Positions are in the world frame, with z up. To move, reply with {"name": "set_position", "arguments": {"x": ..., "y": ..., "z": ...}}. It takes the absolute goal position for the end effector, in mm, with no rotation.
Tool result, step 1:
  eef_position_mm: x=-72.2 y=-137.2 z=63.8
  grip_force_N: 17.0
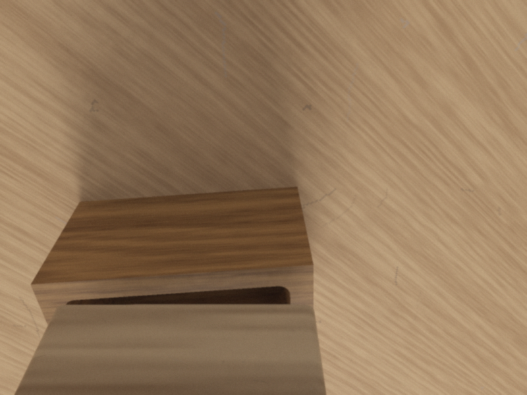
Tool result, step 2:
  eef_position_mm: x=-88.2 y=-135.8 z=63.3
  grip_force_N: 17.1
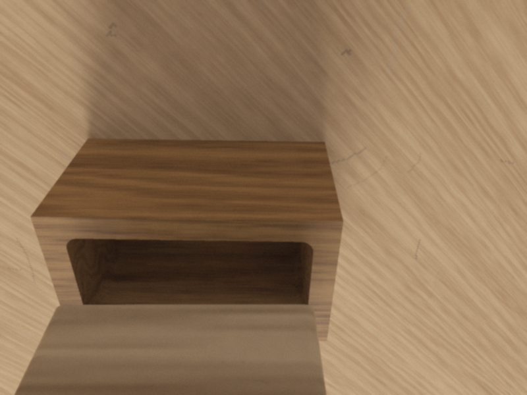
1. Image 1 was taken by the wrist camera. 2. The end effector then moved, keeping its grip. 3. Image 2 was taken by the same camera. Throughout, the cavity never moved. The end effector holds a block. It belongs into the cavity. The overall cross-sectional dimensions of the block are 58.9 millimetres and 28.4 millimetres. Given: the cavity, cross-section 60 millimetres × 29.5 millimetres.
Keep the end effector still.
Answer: {"name": "set_position", "arguments": {"x": -88.2, "y": -135.8, "z": 63.3}}

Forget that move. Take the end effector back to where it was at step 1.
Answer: {"name": "set_position", "arguments": {"x": -72.2, "y": -137.2, "z": 63.8}}
